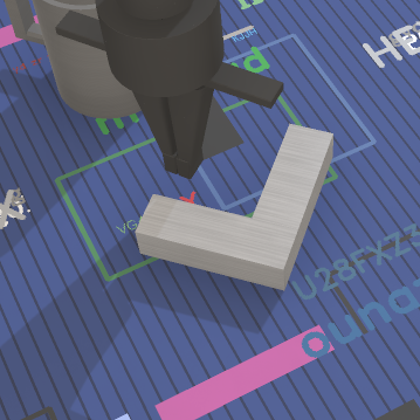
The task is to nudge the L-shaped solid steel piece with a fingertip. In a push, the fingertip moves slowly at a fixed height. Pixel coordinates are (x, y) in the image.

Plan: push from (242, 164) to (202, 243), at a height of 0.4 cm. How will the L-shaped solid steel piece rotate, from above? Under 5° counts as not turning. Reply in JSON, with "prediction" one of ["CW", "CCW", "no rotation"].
{"prediction": "CCW"}

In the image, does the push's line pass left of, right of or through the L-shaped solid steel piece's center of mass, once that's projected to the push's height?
Left of it

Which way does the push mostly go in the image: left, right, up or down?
down
